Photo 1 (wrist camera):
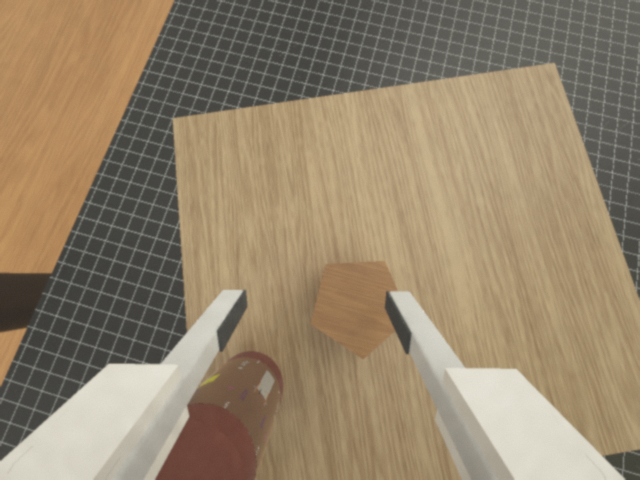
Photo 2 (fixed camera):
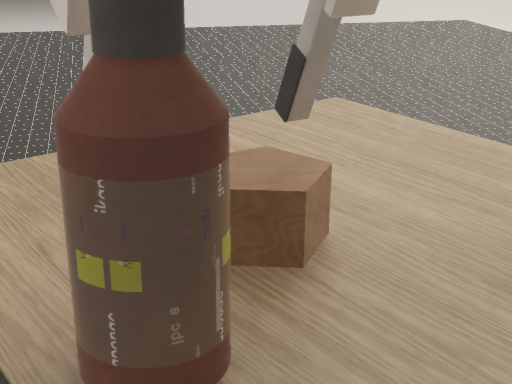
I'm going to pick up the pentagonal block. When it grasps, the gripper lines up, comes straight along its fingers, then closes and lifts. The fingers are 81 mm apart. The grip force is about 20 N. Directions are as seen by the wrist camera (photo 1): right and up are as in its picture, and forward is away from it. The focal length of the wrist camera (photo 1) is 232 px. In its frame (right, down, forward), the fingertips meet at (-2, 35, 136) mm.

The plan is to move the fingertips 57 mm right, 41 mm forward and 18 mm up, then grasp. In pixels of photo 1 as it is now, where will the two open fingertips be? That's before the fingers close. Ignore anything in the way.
(338, 261) and (444, 262)

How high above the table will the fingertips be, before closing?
22 mm

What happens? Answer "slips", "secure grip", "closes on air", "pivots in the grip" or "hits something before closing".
hits something before closing
